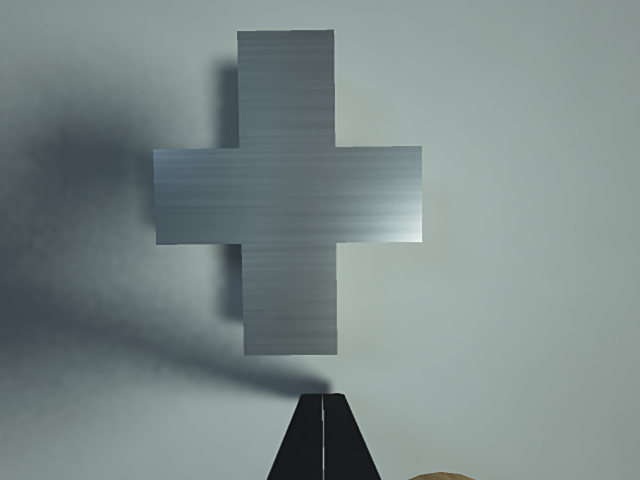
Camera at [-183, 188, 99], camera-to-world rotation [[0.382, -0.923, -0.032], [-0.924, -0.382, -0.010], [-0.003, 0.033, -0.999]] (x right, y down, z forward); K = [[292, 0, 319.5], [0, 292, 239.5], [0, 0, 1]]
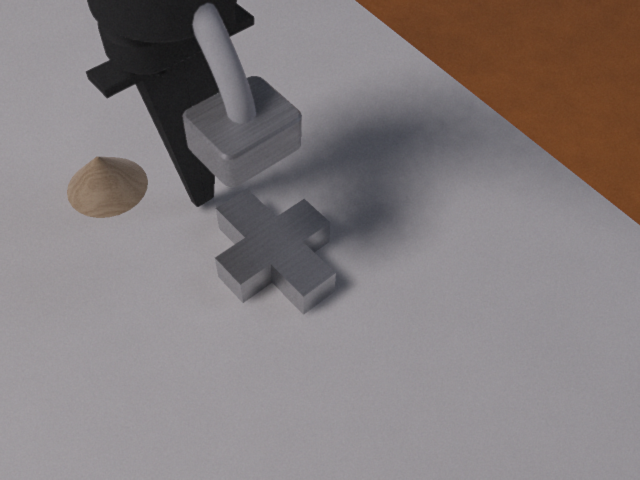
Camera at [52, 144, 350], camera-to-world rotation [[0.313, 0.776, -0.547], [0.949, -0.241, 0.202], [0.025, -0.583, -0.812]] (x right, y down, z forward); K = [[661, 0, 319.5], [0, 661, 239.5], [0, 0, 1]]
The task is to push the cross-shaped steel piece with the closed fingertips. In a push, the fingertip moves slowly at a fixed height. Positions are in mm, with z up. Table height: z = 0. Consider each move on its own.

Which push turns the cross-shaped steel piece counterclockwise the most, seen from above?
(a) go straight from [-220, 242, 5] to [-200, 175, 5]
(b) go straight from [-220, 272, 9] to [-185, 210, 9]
(a)

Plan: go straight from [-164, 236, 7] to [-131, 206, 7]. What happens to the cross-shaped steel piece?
It slides, and turns clockwise by about 30° (seen from above).

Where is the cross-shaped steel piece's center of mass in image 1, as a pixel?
[292, 199]

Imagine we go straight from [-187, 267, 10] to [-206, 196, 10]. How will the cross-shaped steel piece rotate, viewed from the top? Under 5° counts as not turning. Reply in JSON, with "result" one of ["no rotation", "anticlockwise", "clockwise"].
{"result": "anticlockwise"}

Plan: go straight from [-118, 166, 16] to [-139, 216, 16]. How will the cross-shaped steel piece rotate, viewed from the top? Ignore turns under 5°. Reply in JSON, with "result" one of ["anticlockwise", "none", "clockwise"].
{"result": "anticlockwise"}

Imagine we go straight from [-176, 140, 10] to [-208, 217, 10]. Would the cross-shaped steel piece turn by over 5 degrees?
Yes

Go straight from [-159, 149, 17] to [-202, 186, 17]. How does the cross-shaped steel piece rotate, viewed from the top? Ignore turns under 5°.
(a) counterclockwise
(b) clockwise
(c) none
b

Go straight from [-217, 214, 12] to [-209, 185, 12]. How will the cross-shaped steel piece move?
It slides, and turns counterclockwise by about 25° (seen from above).

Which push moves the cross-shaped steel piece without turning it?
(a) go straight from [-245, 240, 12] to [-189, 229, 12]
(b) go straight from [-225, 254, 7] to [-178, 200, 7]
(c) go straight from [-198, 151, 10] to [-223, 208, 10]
(b)
